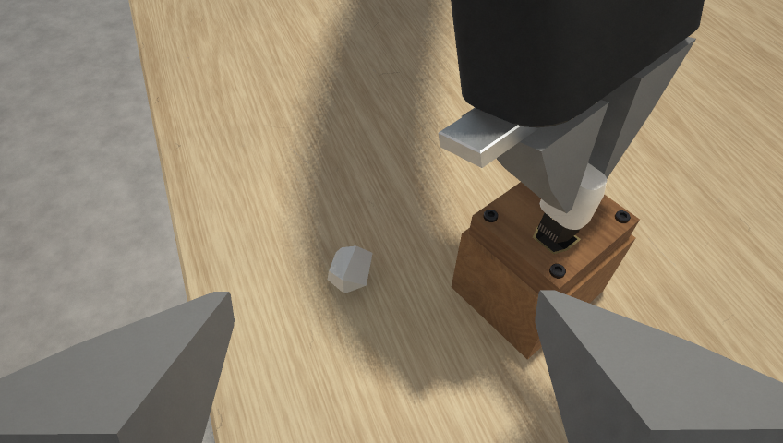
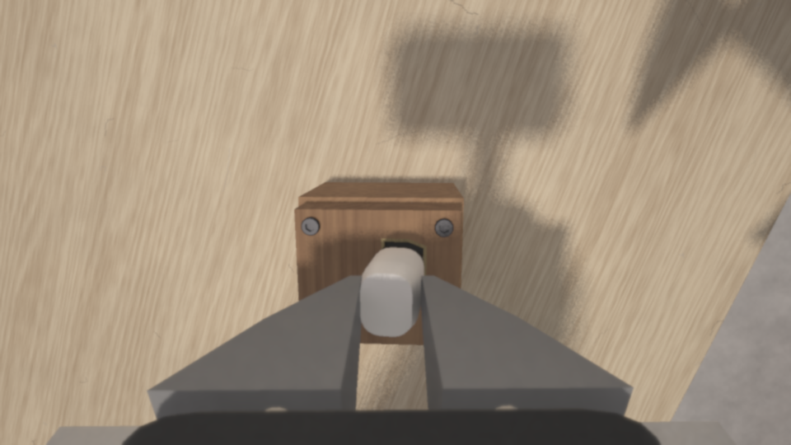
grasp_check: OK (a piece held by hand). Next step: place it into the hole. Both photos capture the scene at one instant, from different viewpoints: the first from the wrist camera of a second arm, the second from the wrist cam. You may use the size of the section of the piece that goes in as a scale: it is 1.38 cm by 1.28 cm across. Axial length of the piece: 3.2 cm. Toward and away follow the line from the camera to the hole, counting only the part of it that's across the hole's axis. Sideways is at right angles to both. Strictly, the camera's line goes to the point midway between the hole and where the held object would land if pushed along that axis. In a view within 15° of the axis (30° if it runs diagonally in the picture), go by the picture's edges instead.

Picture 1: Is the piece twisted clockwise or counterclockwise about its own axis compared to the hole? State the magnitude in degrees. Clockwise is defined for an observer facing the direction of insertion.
0°
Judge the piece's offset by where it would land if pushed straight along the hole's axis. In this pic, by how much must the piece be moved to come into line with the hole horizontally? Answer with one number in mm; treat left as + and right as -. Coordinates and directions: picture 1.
-0.6 mm
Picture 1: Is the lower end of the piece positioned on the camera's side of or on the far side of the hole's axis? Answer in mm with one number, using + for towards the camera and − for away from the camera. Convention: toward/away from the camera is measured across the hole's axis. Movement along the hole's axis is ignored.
-0.3
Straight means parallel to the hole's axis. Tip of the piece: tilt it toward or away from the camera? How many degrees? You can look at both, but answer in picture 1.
Away, 6°
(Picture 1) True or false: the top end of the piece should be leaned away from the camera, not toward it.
False
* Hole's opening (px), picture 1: (554, 236)
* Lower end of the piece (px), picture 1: (555, 229)
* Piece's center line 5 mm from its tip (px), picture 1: (559, 221)
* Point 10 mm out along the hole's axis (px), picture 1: (560, 221)
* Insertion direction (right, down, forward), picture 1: [-0.02, 0.62, 0.78]
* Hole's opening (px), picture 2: (403, 262)
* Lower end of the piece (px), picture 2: (403, 268)
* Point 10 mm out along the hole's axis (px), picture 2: (402, 271)
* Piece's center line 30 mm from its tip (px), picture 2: (387, 302)
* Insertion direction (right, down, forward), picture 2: [0.05, -0.20, 0.98]
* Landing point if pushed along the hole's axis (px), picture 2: (403, 264)
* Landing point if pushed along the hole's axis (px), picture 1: (553, 235)
